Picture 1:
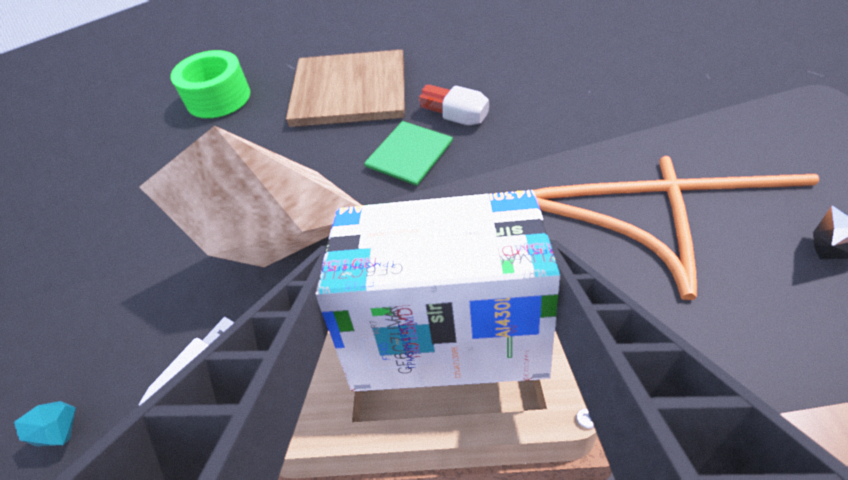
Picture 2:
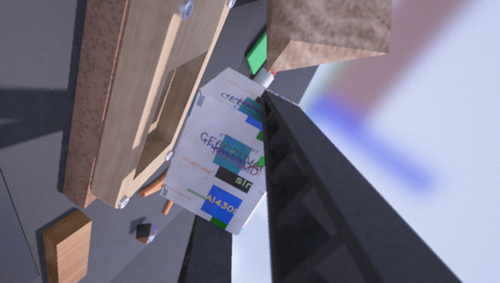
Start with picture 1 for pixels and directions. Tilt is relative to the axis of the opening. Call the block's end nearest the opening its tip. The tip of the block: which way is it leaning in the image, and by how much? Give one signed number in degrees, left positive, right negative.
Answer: -2°
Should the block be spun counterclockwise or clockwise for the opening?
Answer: Counterclockwise
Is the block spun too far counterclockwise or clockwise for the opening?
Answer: Clockwise
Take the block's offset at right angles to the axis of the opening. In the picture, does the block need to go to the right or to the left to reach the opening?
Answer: It needs to go to the left.
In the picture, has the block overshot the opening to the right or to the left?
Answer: It has overshot to the right.
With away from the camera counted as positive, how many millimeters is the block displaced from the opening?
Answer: 1.5 mm
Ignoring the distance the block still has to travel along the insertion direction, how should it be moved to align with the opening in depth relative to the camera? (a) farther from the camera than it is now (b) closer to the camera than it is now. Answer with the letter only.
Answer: b
